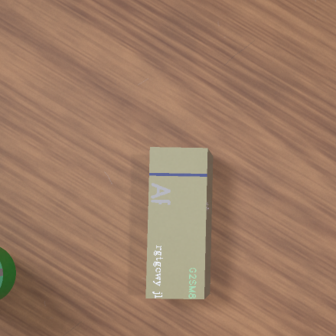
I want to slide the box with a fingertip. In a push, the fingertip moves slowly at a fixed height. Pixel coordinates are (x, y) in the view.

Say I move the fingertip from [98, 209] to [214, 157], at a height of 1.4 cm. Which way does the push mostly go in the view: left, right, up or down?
right

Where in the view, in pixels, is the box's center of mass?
[181, 223]

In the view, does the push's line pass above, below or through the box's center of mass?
Above it

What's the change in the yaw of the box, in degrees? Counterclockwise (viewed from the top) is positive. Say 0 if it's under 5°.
-43
